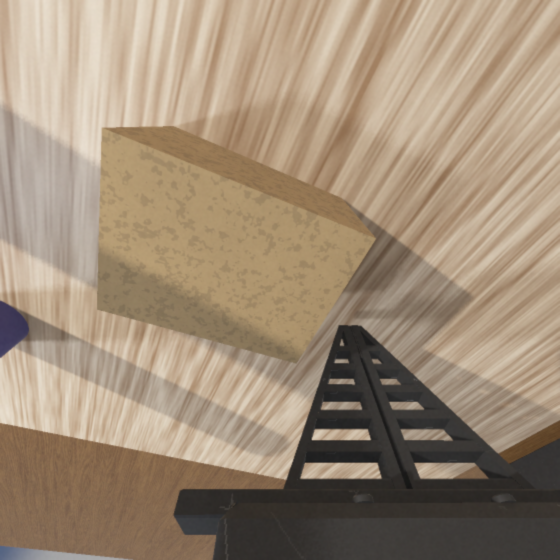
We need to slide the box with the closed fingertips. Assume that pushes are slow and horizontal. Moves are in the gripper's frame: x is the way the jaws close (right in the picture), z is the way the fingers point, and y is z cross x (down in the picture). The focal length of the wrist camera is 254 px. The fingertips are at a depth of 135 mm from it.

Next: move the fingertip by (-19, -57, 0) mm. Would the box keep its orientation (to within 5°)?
No

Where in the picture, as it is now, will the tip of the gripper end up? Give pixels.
(324, 224)
